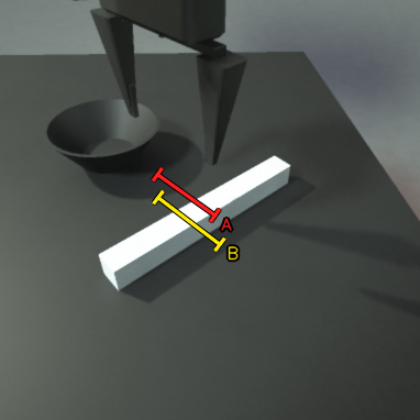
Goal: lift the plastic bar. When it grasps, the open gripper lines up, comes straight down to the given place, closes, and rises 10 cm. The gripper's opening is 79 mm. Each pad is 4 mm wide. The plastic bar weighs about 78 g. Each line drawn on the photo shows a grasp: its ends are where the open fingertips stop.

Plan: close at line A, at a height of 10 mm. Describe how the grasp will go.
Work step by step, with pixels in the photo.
Open fingertips: (157, 174) and (214, 215)
Way in: a finger hits the plastic bar at (216, 204).
Answer: A finger hits the plastic bar on the way in.
